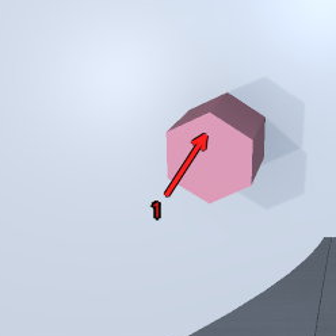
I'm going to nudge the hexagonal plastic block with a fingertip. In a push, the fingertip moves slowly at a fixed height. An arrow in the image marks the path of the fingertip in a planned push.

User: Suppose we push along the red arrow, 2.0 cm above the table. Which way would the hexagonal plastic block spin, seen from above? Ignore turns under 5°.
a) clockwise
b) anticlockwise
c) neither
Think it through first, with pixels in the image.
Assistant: The push goes from [167, 194] to [204, 136].
In the image, it goes mostly up.
The center of mass is at [218, 146].
The push's line passes left of the center of mass.
Pushing up, left of the center of mass, turns it clockwise.
Answer: a
